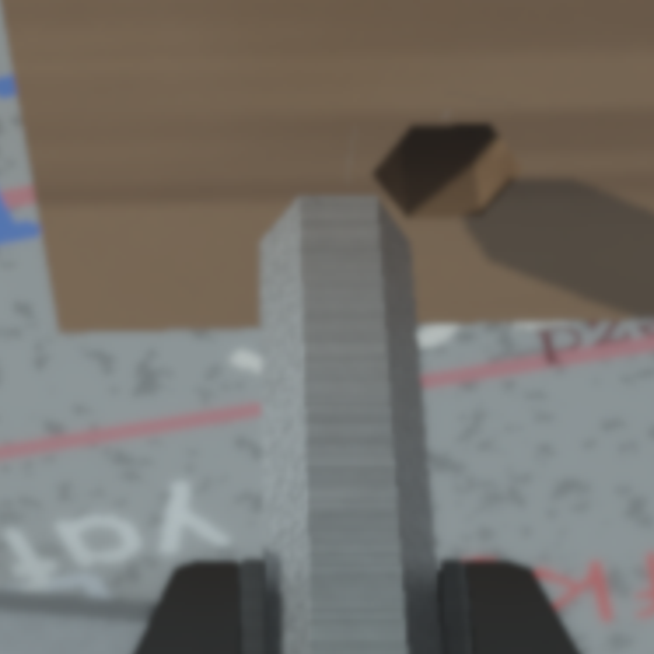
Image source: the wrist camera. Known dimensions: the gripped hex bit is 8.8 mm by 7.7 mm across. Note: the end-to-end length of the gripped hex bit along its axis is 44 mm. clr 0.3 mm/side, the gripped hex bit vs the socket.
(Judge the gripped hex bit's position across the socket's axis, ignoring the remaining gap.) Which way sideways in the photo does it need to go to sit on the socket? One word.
right
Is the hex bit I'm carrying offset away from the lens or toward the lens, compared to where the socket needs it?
It's offset toward the lens.
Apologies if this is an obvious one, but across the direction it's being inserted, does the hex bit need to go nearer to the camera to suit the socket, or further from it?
further
